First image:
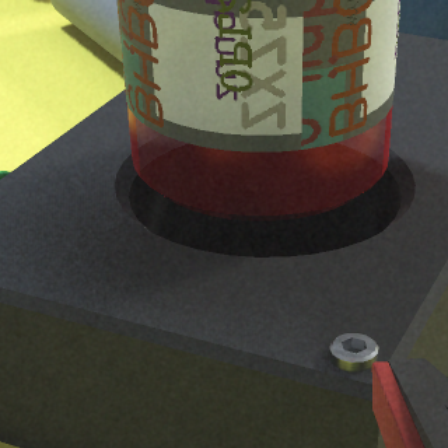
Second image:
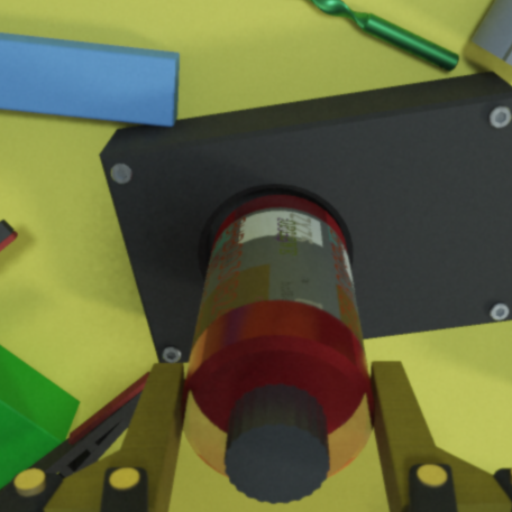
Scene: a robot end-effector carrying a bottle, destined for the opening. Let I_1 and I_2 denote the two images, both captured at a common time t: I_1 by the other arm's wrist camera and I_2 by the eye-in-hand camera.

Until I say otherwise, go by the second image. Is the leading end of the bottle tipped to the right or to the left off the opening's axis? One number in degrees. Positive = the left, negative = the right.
-1

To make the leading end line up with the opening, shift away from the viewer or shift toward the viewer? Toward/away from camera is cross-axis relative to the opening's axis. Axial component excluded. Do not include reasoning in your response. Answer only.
Away

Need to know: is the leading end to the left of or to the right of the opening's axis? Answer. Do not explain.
Right

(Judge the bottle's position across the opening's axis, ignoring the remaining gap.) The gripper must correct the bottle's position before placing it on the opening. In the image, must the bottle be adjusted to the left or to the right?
To the left
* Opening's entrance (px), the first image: x=265, y=179
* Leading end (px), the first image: x=261, y=164
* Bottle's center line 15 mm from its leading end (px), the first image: x=260, y=69
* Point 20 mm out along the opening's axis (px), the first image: x=265, y=50
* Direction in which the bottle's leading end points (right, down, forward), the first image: [-0.02, 0.77, 0.64]
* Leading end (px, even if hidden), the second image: x=279, y=255
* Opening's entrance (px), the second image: x=275, y=257
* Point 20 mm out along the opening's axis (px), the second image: x=275, y=289
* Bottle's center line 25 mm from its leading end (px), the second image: x=279, y=296
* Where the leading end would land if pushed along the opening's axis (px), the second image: x=279, y=252
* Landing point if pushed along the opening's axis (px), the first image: x=261, y=173
